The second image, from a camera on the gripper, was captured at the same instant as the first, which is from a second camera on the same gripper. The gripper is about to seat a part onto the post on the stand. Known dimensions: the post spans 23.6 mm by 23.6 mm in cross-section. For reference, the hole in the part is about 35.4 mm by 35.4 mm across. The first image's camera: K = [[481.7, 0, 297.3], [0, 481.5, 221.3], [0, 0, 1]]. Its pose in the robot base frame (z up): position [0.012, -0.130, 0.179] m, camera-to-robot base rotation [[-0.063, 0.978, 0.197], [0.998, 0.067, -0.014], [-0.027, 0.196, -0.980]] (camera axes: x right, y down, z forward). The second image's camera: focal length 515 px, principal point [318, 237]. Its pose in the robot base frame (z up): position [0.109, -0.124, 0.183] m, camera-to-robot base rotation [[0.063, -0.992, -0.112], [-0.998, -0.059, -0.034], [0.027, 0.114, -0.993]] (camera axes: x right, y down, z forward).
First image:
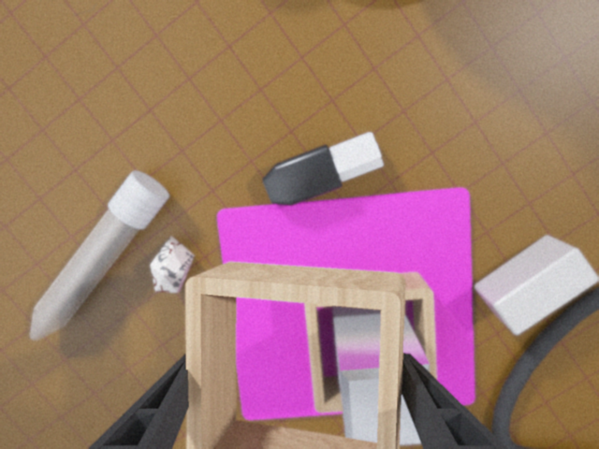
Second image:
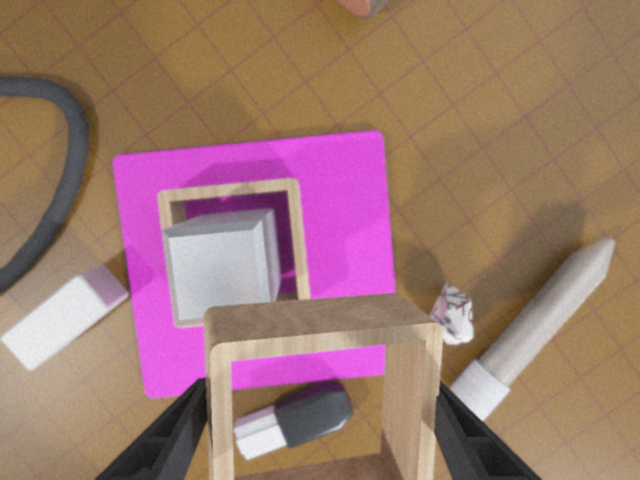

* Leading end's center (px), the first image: [308, 357]
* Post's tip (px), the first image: [388, 412]
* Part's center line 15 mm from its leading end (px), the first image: [289, 384]
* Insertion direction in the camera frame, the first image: [0.03, -0.20, 0.98]
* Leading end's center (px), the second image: [306, 391]
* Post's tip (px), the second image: [216, 275]
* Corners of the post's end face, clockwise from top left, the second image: [169, 238], [253, 229], [262, 311], [179, 319]
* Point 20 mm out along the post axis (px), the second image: [198, 294]
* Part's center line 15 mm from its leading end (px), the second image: [326, 431]
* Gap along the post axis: 14 mm
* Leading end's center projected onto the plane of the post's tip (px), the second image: [306, 367]
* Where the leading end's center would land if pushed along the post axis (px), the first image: [308, 331]
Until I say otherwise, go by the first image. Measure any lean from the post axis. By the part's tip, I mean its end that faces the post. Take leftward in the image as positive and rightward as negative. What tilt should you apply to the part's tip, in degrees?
13°
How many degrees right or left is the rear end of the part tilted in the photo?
13° left.
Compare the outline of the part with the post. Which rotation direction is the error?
Clockwise
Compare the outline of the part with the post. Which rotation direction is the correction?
Counterclockwise
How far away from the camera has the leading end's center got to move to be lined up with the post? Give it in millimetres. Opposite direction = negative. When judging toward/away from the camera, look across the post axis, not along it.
26
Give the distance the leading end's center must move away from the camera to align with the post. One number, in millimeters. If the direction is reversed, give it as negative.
26
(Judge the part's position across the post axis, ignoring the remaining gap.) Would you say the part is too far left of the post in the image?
Yes
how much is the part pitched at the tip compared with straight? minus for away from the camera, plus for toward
-8°
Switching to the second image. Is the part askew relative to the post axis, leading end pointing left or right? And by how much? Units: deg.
Left, 15°
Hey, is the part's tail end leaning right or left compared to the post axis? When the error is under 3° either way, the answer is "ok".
Right
